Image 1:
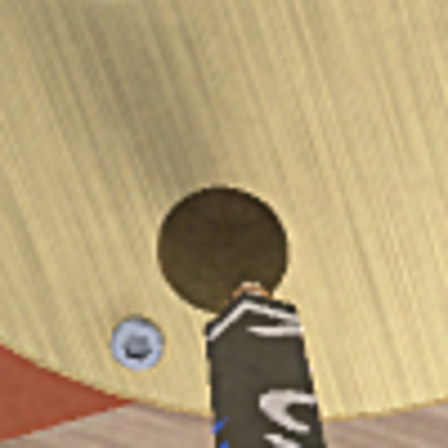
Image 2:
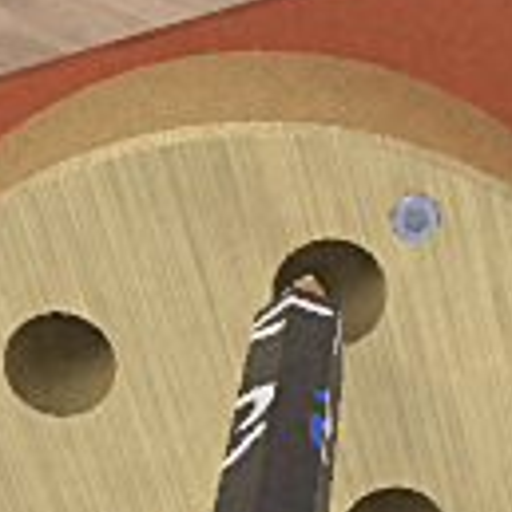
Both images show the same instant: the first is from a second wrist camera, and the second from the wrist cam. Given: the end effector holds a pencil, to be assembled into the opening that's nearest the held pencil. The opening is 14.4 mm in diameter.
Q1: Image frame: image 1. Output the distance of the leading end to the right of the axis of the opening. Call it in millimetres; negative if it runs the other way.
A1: 3.0
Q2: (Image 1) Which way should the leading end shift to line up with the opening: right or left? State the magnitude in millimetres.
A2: Left, 3.0 mm
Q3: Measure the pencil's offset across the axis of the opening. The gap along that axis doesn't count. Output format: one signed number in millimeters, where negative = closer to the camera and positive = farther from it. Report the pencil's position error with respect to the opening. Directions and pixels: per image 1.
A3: 2.6
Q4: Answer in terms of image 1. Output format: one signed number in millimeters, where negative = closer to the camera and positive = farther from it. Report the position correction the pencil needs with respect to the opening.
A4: -2.6
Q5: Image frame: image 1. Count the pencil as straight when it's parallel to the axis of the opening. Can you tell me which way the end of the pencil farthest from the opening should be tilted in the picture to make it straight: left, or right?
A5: Left
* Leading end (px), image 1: (247,286)
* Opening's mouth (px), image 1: (222,251)
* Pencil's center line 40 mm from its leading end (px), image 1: (270,434)
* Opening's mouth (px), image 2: (329,294)
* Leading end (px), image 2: (308,278)
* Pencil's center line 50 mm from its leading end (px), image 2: (280,461)
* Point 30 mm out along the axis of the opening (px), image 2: (337,392)
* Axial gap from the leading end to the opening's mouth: 2.7 mm
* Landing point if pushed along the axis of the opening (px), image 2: (308,271)
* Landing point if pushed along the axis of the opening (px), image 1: (248,277)
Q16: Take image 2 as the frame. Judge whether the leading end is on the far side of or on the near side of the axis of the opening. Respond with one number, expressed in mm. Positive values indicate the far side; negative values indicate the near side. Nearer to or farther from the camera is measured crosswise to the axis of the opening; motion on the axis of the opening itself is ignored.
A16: -3.2
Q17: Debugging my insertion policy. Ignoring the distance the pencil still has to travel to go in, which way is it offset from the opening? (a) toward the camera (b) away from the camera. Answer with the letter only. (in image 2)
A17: a
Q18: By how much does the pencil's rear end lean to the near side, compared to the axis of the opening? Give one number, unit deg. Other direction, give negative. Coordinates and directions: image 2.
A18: -0.2
